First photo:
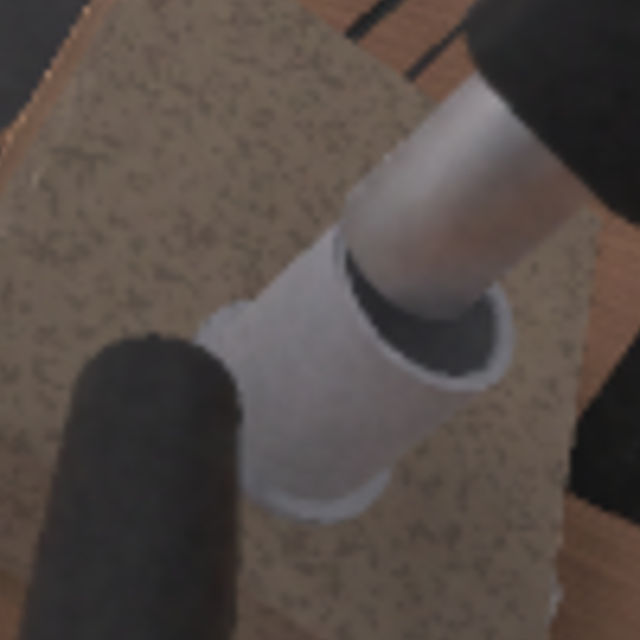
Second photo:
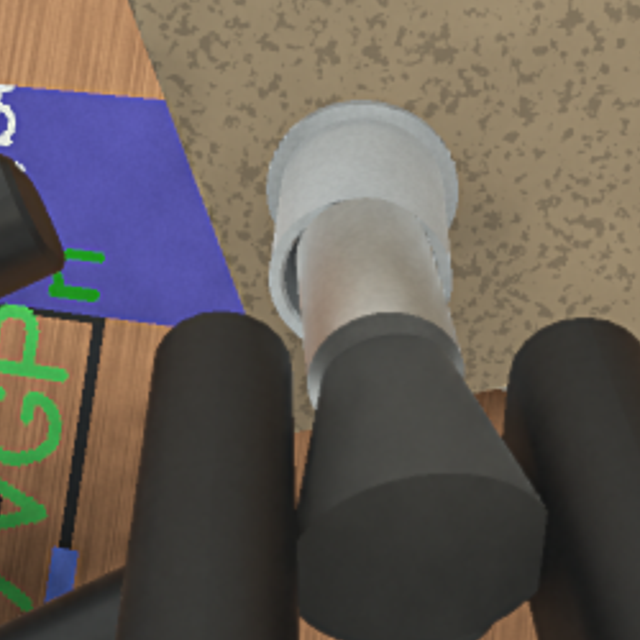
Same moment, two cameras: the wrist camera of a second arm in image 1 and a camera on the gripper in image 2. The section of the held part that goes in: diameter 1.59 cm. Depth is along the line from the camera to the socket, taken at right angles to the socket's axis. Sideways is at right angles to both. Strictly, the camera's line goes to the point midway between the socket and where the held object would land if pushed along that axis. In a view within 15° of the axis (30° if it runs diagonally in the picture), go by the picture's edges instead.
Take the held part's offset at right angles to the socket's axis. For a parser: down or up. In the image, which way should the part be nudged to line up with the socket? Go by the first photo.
down
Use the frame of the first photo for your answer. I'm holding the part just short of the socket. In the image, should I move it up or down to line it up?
down
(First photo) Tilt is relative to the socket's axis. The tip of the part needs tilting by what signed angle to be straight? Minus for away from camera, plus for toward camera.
-6°
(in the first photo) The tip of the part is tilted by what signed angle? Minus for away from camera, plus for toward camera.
+6°
